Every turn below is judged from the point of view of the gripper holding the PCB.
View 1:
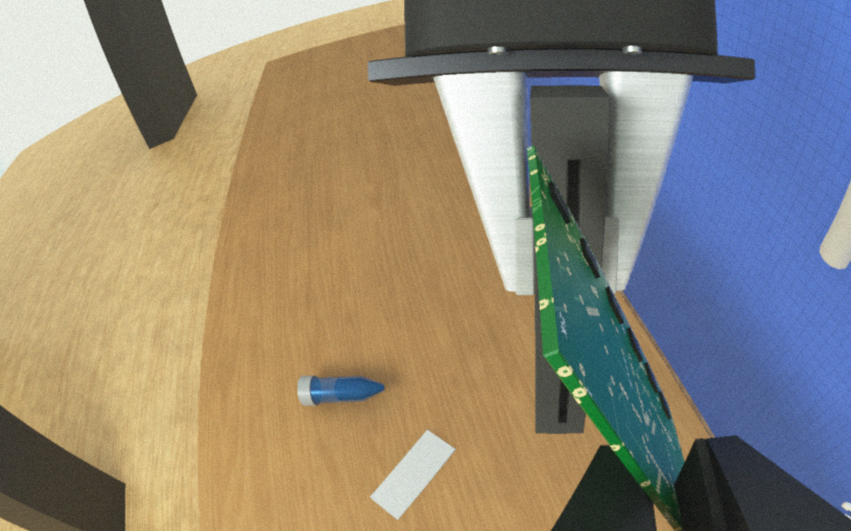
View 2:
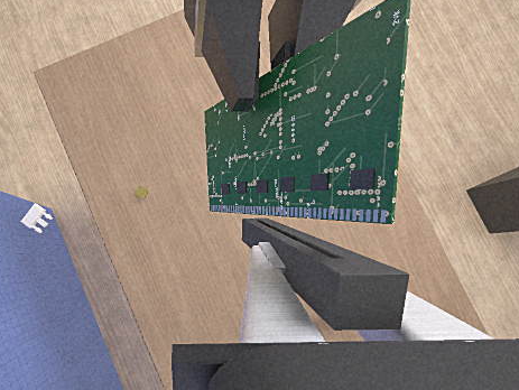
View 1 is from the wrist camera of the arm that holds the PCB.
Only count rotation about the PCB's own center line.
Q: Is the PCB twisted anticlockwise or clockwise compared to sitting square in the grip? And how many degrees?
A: anticlockwise, 27°

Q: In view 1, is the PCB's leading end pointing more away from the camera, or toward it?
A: away

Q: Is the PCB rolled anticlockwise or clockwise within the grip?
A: anticlockwise
